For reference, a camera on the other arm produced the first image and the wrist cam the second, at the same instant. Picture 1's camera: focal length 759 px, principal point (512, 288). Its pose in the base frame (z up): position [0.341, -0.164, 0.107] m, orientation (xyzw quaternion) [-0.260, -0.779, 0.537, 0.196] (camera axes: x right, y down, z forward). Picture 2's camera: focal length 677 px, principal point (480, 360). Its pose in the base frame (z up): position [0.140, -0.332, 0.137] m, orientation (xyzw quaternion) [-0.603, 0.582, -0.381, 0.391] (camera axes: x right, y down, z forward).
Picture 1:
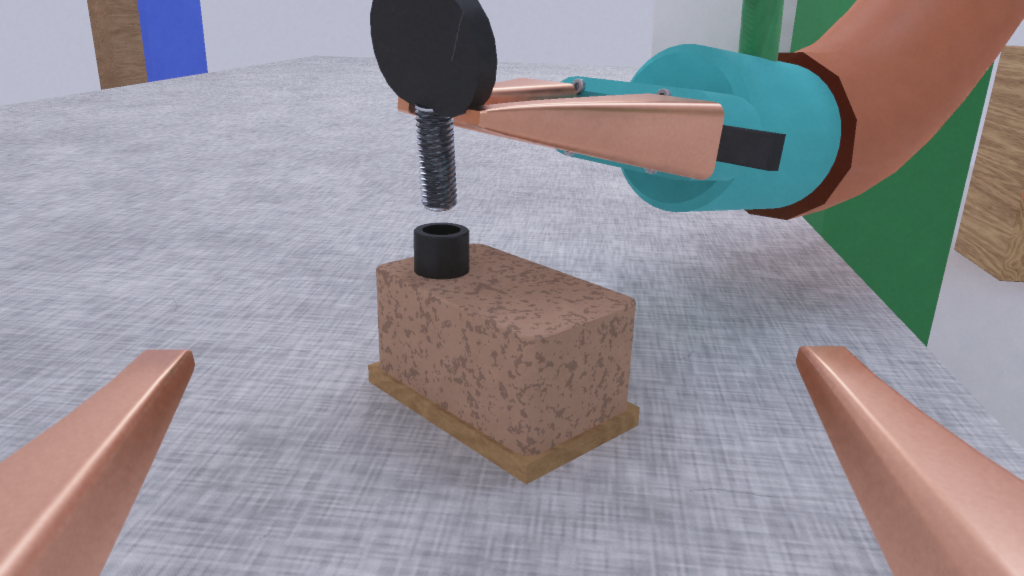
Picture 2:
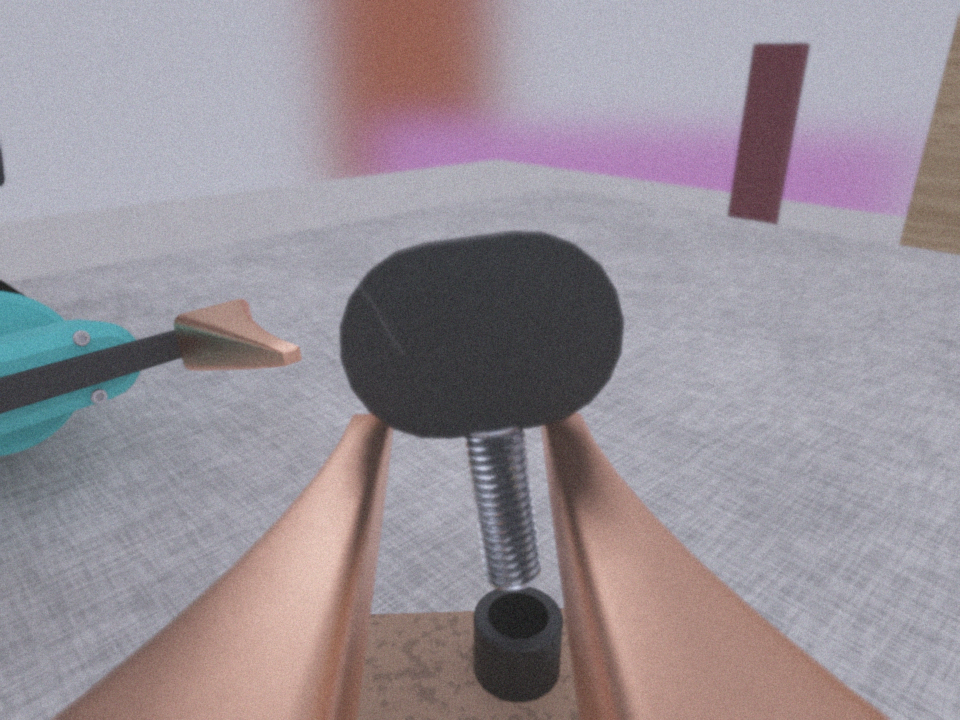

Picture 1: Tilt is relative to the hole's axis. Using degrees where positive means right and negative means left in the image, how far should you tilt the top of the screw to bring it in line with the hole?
3°
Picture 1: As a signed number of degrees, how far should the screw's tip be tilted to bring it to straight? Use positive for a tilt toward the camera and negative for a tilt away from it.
+11°
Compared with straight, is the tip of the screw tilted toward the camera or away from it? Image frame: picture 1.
The tip is tilted 11° away from the camera.
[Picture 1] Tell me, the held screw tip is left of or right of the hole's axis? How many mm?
0.5 mm left
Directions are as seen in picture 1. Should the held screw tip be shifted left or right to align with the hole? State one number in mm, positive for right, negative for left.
0.5
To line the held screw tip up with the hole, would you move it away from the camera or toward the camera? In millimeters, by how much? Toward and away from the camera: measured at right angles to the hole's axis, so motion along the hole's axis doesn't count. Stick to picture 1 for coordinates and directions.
1.5 mm away
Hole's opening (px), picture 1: (441, 229)
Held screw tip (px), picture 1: (439, 204)
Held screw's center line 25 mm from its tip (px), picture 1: (434, 115)
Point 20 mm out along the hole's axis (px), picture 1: (441, 157)
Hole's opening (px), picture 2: (518, 614)
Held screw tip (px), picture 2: (513, 575)
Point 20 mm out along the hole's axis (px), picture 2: (521, 520)
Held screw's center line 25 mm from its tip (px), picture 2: (495, 439)
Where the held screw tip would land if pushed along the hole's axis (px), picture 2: (512, 609)
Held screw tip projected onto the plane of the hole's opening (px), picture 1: (439, 231)
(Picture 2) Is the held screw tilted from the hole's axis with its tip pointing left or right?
Right
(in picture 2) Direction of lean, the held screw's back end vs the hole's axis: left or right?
Left
